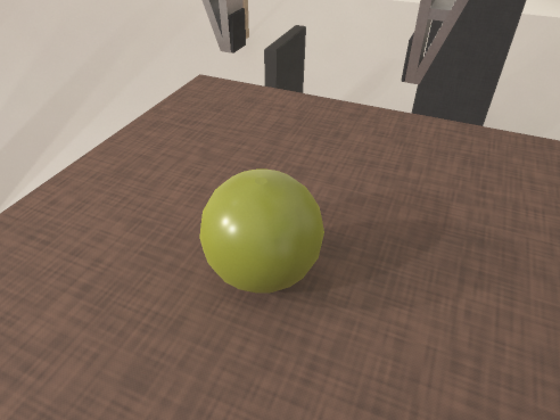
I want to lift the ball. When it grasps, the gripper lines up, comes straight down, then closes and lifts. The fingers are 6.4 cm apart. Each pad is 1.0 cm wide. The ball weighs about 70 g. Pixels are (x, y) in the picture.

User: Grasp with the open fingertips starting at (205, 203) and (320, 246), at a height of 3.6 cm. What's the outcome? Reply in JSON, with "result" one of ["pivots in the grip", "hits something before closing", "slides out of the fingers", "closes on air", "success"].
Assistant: {"result": "success"}
